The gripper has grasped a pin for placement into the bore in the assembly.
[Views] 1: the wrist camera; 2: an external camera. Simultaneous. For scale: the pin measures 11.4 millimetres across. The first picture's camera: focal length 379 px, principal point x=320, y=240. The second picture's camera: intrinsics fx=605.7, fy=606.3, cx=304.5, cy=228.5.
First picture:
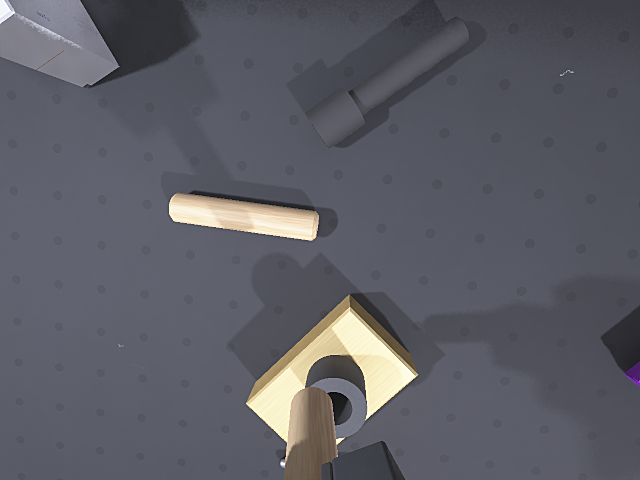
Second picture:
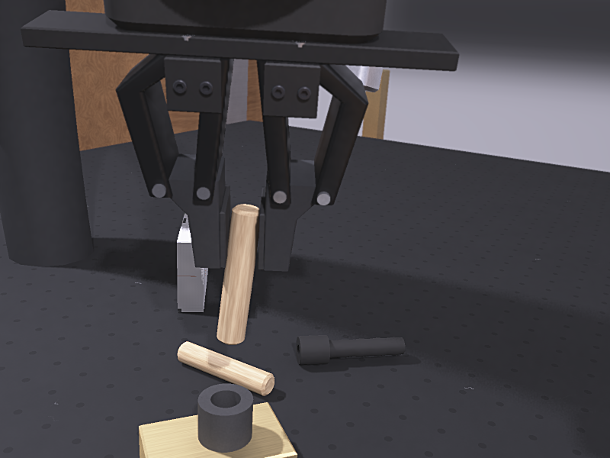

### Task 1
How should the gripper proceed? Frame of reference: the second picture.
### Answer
Tilt the pin's tail end 6° left, pivoting on its tip. Shift the pin 1 mm left and 14 mm towards the camera. Then slide it straight in.

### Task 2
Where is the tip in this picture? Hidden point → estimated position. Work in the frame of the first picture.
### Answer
x=311, y=404

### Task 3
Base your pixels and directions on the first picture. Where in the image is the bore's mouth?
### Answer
x=334, y=408

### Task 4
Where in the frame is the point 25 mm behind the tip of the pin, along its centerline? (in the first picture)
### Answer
x=311, y=468

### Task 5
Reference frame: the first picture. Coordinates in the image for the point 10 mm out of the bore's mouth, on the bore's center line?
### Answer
x=333, y=428

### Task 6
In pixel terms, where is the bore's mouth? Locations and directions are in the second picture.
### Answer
x=225, y=398

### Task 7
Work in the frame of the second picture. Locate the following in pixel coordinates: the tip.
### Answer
x=230, y=339

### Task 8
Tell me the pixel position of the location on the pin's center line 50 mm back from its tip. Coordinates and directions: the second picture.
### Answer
x=245, y=224

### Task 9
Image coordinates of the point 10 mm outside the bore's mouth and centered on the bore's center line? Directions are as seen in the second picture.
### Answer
x=226, y=376

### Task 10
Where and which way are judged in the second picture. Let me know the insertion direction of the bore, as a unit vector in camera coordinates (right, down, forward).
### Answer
[-0.06, 0.95, 0.32]

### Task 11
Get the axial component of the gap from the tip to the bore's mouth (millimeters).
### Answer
19 mm

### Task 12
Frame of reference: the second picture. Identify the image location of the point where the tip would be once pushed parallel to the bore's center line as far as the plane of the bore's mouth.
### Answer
x=229, y=379

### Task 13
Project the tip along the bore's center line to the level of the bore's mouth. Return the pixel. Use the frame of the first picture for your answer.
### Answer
x=316, y=371

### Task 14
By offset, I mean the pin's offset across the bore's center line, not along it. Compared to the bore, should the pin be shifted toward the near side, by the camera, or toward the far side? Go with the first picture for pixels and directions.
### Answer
Toward the far side, 12 mm.

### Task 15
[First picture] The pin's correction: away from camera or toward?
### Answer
Away from the camera.

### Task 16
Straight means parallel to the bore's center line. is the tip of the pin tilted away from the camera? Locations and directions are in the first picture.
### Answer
yes

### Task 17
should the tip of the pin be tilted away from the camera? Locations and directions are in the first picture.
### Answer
no
